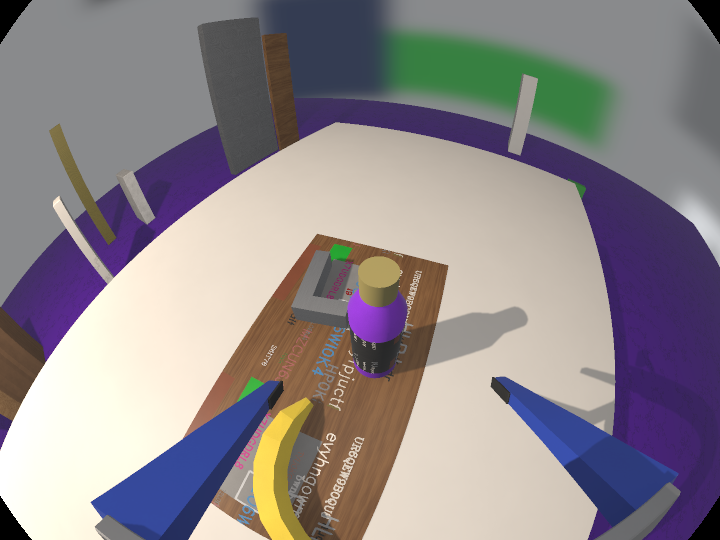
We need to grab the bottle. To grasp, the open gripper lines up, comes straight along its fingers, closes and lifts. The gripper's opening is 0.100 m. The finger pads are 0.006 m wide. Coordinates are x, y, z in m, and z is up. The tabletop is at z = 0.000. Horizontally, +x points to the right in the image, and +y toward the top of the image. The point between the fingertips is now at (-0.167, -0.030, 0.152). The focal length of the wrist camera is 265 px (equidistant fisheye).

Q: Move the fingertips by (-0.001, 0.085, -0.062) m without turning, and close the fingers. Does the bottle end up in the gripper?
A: Yes.

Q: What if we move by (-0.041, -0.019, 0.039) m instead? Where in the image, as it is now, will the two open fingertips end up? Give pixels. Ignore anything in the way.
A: (155, 382) and (434, 411)

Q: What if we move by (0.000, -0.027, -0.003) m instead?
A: (279, 441) and (498, 434)

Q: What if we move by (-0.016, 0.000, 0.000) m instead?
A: (252, 382) and (460, 386)

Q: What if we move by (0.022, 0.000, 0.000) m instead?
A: (328, 388) and (526, 375)
